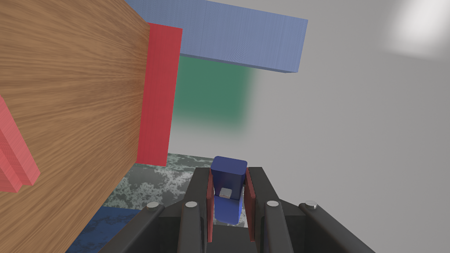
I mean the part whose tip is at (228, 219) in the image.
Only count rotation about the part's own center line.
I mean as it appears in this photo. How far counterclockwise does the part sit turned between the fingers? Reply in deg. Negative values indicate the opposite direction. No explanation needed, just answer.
-15
